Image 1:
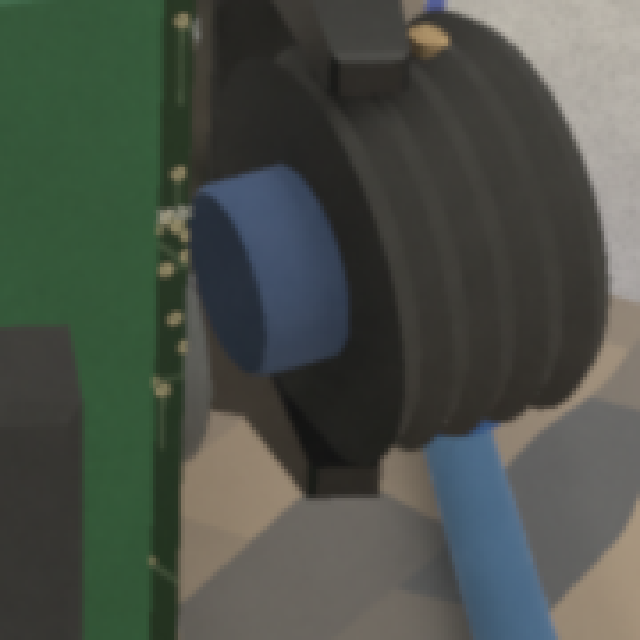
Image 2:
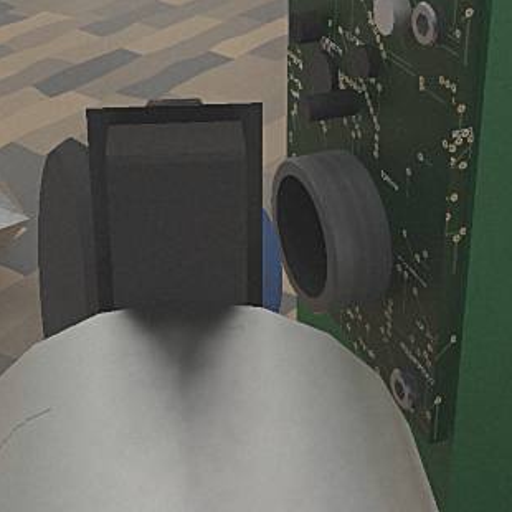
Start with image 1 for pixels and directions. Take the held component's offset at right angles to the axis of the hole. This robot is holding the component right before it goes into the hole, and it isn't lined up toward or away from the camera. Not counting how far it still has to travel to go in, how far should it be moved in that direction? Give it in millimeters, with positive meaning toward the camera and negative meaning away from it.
+4.2 mm

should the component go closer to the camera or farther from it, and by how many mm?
closer to the camera, 4.2 mm

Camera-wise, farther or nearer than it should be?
Farther

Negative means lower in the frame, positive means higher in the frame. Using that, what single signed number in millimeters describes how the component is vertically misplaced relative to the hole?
+3.3 mm

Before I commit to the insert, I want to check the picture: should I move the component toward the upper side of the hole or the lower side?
Move it toward the lower side in the picture.

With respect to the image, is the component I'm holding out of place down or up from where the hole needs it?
up

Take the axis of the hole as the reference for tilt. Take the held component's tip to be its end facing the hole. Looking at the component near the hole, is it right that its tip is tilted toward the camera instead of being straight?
No

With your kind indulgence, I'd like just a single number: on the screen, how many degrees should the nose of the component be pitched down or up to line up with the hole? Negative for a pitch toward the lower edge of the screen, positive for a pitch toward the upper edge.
+5.1°

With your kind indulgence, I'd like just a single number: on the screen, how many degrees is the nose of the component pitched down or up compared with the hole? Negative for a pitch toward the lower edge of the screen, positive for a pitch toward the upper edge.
-5.1°

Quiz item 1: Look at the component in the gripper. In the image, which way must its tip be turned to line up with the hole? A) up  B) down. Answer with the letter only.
A
